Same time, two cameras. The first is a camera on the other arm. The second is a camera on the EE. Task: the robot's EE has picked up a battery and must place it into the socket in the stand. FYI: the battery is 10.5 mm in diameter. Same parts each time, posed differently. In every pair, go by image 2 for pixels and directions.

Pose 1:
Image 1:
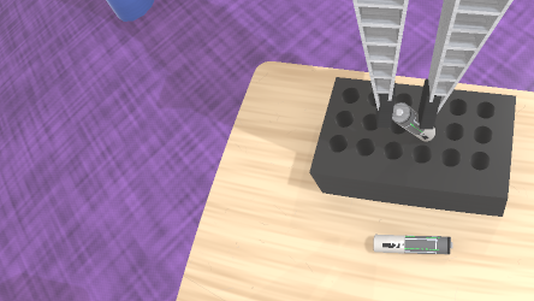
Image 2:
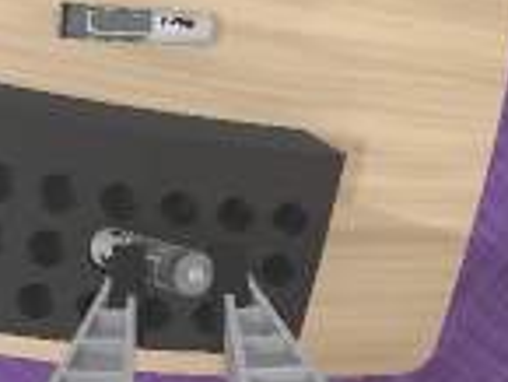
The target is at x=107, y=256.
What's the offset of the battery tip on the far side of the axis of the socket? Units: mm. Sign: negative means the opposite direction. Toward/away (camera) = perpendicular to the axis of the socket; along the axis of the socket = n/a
-4.6

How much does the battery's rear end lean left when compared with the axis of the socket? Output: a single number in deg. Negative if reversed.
-19
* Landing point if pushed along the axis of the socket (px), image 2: x=106, y=241

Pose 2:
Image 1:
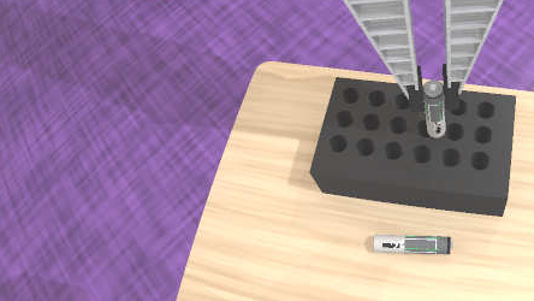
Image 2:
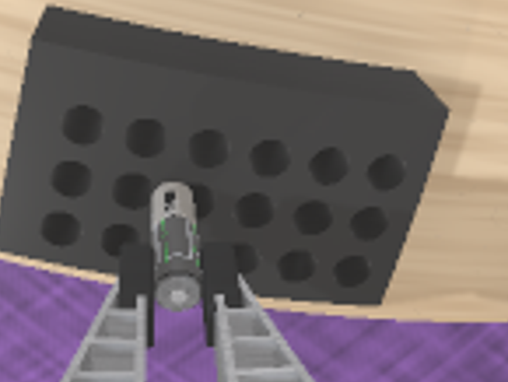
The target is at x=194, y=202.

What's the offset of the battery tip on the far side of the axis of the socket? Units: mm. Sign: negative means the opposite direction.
-2.4

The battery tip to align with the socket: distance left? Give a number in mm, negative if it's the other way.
-5.5

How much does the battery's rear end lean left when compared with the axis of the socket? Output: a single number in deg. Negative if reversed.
0
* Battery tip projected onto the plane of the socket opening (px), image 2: x=172, y=195
